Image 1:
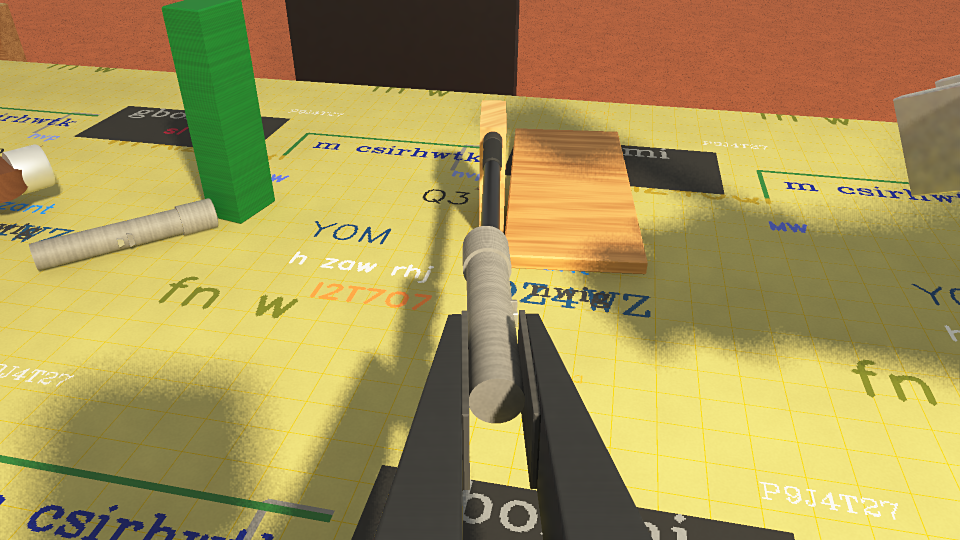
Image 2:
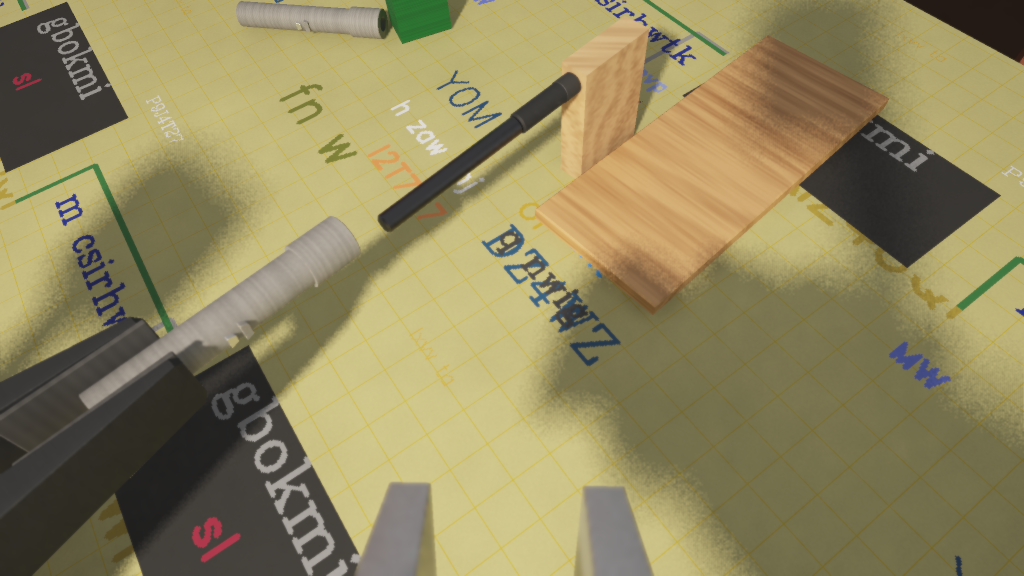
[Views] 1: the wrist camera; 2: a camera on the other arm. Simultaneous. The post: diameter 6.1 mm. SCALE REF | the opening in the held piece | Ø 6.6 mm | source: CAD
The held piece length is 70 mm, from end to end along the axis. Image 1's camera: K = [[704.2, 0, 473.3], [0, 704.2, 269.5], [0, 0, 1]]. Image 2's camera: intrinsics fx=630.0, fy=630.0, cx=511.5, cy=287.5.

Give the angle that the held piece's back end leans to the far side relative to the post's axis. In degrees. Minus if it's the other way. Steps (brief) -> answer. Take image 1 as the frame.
If it were straight, the held piece would be seen about 31° from end-on
It's seen about 26° from end-on
Its back end leans 31 - 26 = 5° to the near side, so its leading end points to the far side
Answer: -5
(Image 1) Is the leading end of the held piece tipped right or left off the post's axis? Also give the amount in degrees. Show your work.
Leading end at [485, 246]
50 mm back along its center line: [492, 344]
If it were straight, that would be at [480, 359]
The difference has a component of 11.2 px right
At about 4.48 px/mm, that's 11.2 / 4.48 = 2.5 mm
Its back end leans asin(2.5 / 50) = 3° that way, so its leading end points left
Answer: 3° left
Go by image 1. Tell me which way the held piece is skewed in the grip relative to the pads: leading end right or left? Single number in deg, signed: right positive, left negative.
0
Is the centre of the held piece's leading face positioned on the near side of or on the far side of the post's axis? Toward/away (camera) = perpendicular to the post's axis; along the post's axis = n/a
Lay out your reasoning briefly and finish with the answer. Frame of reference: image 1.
Image 1: leading end at [485, 246], post at [489, 241]
Image 2: leading end at [345, 235], post at [382, 225]
Let g be the gap along the axis, d the offset away from image 1's camera, and s the offset to the right in image 1
s ≈ -1.2 mm
In image 1 it looks 1.4 mm out along the axis: 0.5 g + 0.86 d = 1.4
In image 2 it looks 9.7 mm out along the axis: 0.97 g + 0.2 d - 0.15 s = 9.7
Solving: g = 10.8 mm, d = -4.6 mm
Answer: Near side
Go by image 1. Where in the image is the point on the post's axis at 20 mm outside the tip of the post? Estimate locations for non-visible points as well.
[488, 277]
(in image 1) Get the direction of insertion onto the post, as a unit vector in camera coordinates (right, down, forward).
[0.03, -0.54, 0.84]
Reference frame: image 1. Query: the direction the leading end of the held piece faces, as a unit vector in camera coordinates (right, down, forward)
[-0.02, -0.47, 0.88]
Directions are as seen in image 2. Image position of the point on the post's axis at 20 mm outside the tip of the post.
[325, 268]
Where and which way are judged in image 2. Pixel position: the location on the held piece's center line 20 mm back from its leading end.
[283, 279]
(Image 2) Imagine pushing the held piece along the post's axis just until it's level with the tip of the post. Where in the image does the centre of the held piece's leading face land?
[376, 212]
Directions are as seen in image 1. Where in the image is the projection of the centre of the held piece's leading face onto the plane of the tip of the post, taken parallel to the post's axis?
[486, 227]
